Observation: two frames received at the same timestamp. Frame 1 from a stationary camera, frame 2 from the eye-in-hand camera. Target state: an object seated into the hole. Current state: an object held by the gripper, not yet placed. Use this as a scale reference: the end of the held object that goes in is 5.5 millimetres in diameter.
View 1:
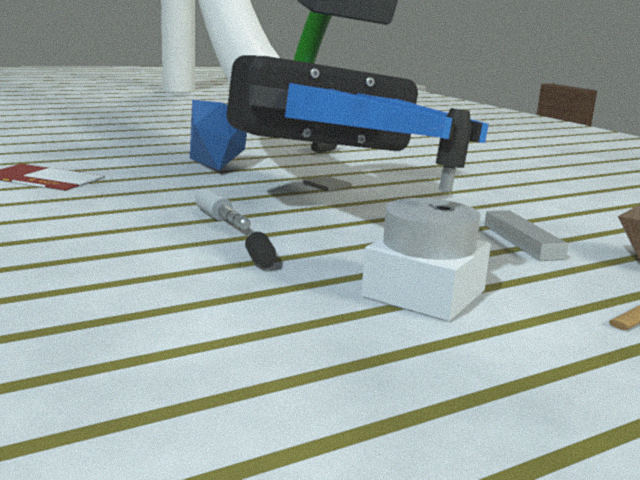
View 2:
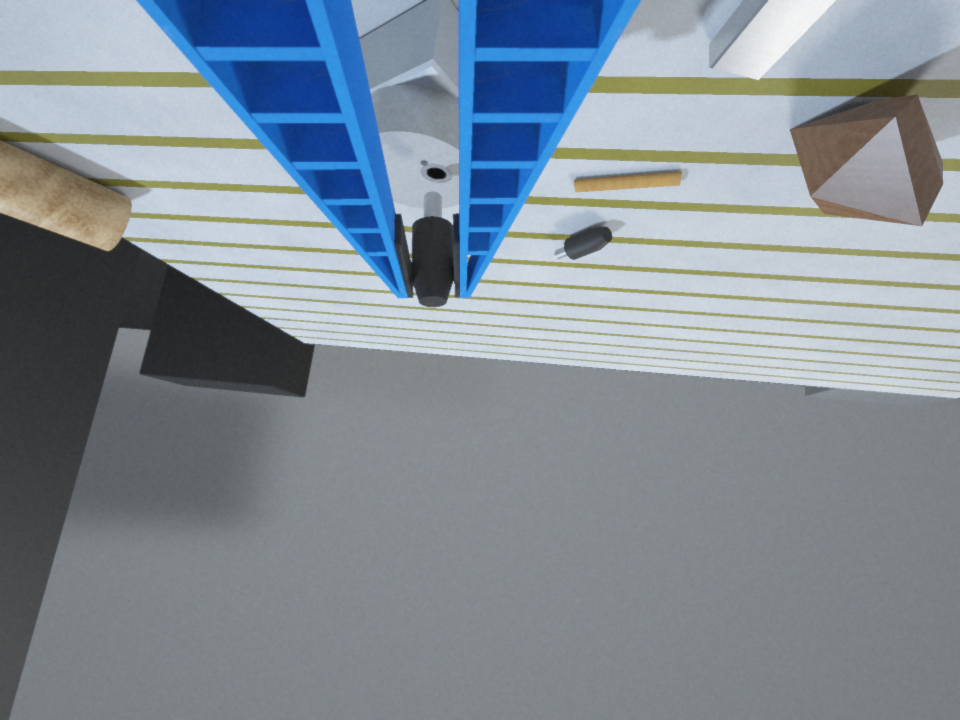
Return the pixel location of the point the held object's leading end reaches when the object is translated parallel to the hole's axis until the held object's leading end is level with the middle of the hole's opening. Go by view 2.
x=435, y=173
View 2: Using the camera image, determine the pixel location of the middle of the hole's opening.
x=436, y=173
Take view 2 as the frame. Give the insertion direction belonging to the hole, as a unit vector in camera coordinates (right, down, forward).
[0.11, -0.97, 0.22]
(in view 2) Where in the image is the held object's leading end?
x=432, y=195
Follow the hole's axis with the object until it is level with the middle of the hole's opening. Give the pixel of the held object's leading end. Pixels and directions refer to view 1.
x=443, y=208
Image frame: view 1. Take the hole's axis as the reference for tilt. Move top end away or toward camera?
toward
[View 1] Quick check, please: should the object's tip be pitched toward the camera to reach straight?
No
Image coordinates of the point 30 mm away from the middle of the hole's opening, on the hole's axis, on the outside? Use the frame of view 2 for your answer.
x=423, y=266
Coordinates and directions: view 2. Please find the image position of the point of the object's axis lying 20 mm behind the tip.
x=432, y=255
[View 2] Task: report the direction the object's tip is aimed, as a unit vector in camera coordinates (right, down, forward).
[-0.03, -0.96, 0.28]
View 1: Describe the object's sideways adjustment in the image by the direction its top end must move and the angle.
Left, 4°
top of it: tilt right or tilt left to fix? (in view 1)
left
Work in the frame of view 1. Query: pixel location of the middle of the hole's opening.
x=443, y=208
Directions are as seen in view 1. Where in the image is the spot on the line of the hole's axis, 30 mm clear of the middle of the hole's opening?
x=451, y=137
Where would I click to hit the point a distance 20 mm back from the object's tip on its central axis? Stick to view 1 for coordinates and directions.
x=453, y=143
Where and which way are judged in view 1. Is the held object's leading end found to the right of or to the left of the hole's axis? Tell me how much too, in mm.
0.2 mm left
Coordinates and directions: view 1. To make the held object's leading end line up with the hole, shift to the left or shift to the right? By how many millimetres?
0.2 mm right
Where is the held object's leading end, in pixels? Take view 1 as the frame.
x=444, y=191
